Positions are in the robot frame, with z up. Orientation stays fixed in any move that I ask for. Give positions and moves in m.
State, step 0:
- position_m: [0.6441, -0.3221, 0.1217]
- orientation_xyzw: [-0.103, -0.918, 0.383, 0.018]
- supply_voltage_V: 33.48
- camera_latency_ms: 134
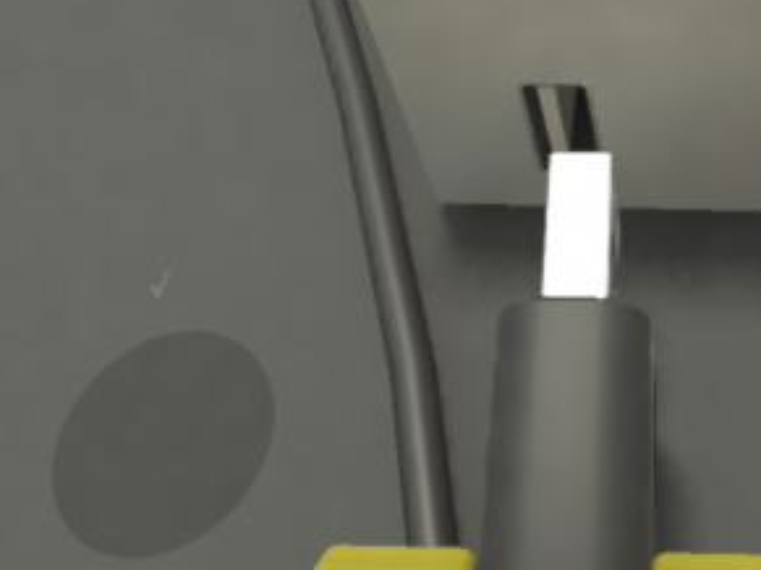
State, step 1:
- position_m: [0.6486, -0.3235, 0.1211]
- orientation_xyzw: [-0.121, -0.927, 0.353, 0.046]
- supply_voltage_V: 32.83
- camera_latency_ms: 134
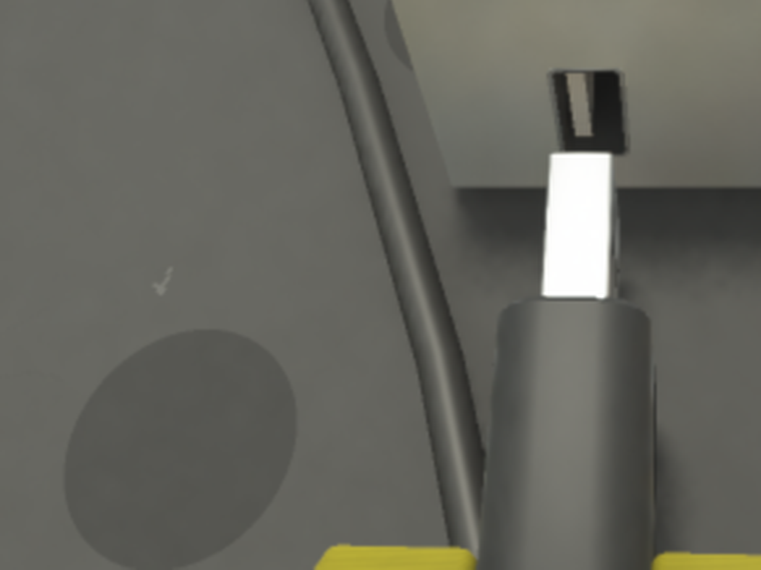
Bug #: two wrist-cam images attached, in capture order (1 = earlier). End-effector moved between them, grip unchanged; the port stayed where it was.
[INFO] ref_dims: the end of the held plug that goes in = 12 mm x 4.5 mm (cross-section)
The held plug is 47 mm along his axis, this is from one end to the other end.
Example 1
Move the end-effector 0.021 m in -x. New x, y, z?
[0.6276, -0.3235, 0.1211]
